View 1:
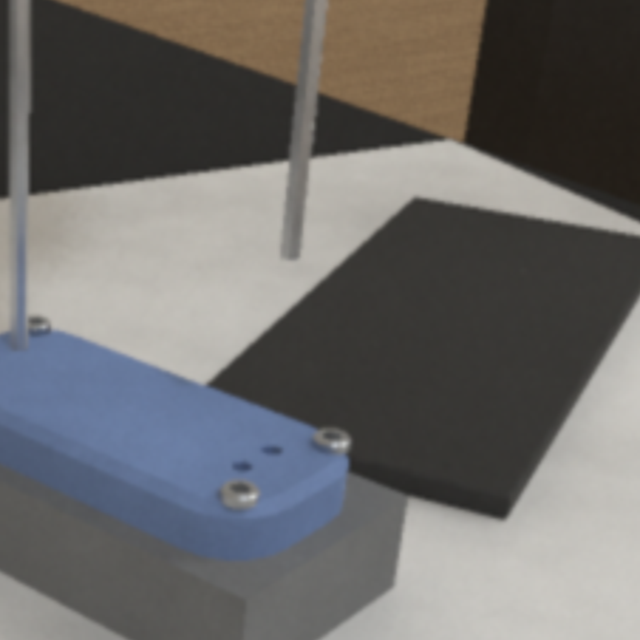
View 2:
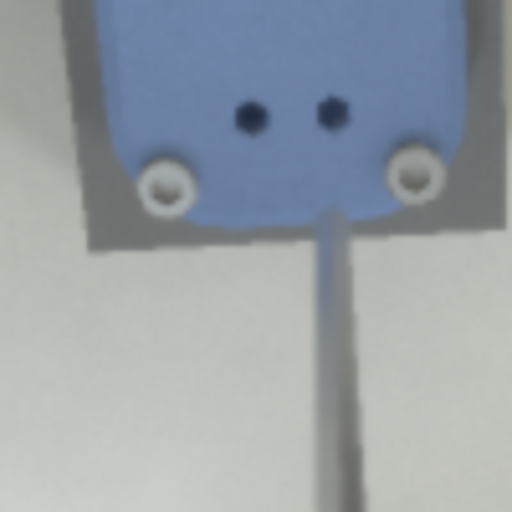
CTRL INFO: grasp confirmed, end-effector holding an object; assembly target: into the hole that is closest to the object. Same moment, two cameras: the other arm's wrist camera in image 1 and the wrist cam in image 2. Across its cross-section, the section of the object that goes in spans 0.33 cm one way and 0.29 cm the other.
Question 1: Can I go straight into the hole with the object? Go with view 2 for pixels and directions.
Yes. It's lined up and straight, so guide it straight in.
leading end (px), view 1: x=289, y=257
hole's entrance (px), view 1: x=271, y=449
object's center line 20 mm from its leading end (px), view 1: x=303, y=124
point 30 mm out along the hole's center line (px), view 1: x=289, y=274
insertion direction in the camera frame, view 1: [-0.01, 0.85, 0.53]
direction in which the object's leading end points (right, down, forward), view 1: [-0.01, 0.85, 0.53]
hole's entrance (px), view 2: x=333, y=114
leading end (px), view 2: x=331, y=223
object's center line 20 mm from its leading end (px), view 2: x=334, y=313
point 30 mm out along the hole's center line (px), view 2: x=336, y=212
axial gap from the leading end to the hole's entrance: 32.8 mm
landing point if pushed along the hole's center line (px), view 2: x=328, y=114
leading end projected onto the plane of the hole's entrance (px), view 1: x=270, y=450
